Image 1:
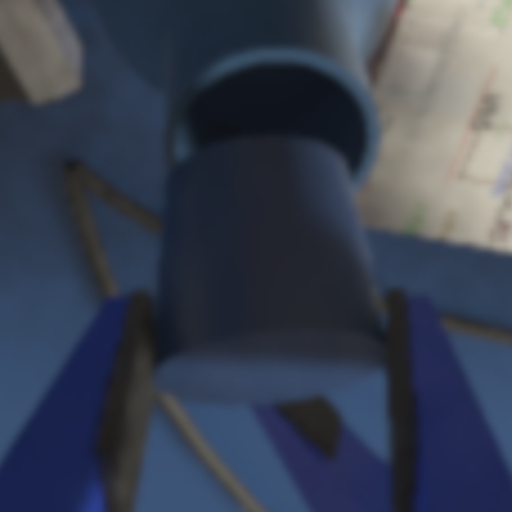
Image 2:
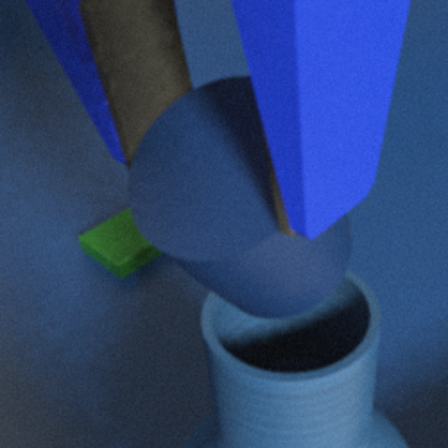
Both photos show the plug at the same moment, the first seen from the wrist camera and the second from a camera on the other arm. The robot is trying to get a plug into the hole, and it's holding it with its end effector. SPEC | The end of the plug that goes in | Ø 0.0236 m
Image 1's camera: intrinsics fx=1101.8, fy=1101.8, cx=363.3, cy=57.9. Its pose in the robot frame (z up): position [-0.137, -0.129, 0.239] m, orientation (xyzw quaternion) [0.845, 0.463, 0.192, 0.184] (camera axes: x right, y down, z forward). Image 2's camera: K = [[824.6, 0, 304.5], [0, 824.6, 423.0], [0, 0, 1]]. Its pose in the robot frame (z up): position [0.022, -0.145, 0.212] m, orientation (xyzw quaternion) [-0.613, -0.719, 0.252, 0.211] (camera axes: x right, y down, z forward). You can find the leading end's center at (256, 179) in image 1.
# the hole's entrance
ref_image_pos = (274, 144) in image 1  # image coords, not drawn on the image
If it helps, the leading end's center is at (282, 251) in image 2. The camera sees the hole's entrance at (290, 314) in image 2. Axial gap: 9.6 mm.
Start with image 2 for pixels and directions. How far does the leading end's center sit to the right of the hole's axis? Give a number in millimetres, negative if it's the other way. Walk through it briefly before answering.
Leading end at (282, 251), hole at (290, 314)
Gap along the axis ≈ 9.6 mm
Pushed straight in, it lands at (283, 300)
Its miss has a component of 6.5 px to the left
Scale that way ≈ 6.55 px/mm
Offset = 6.5 / 6.55 = 1.0 mm
Final answer: -1.0
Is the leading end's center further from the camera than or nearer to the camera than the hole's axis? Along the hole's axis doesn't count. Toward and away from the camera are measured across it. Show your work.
Image 2: leading end at (282, 251), hole at (290, 314)
Image 1: leading end at (256, 179), hole at (274, 144)
Let g be the gap along the axis, d the offset away from image 2's camera, and s the offset to the right in image 2
s ≈ -1.0 mm
In image 2 it looks 9.0 mm out along the axis: 0.72 g + 0.7 d = 9.0
In image 1 it looks 3.8 mm out along the axis: 0.56 g - 0.67 d - 0.49 s = 3.8
Solving: g = 9.5 mm, d = 3.0 mm
Final answer: Further
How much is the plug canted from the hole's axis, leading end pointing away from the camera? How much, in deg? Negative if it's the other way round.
+21
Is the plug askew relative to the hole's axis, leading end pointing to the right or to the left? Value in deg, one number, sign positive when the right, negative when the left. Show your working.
Leading end at (282, 251)
20 mm back along its center line: (228, 176)
If it were straight, that would be at (278, 126)
The difference has a component of 50.6 px to the left
At about 8.06 px/mm, that's 50.6 / 8.06 = 6.3 mm
Its rear end leans asin(6.3 / 20) = 18° that way, so its leading end points to the right
Final answer: +18
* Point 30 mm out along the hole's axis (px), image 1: (298, 308)
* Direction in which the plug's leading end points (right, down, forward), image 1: [-0.13, -0.84, 0.53]
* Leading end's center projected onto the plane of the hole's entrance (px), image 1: (251, 134)
